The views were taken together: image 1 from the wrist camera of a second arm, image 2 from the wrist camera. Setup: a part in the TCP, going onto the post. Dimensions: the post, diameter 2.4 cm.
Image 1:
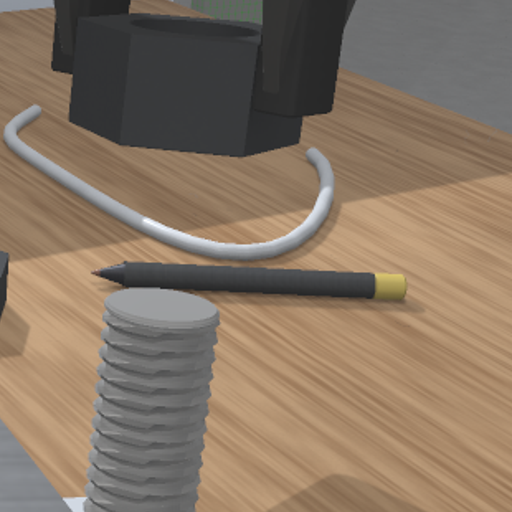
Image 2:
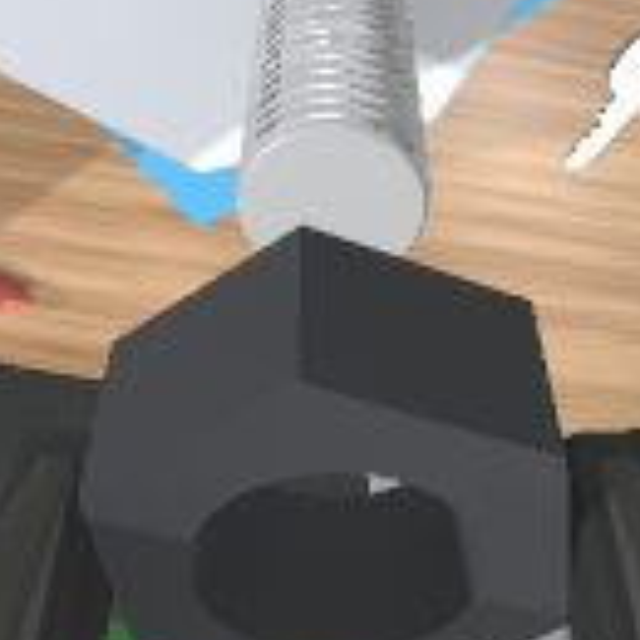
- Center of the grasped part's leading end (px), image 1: (181, 133)
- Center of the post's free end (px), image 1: (162, 304)
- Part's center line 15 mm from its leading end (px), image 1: (191, 55)
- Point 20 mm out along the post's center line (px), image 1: (172, 207)
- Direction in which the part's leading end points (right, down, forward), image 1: [-0.06, 0.96, 0.28]
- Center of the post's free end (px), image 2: (333, 208)
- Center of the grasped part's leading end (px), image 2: (334, 410)
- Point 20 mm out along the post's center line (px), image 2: (332, 312)
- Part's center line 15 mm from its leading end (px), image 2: (335, 526)
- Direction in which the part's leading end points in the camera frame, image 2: [-0.01, -0.42, 0.91]
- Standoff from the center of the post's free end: 35 mm
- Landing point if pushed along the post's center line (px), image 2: (335, 209)
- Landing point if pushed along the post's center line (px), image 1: (162, 304)

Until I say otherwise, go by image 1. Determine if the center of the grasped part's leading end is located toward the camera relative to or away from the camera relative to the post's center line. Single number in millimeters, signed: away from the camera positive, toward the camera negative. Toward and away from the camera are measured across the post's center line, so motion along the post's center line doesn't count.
0

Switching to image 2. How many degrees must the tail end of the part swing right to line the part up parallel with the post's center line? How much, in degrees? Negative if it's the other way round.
-0.5

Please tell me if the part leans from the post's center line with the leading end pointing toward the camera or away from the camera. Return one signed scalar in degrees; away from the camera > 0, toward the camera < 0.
+0.2
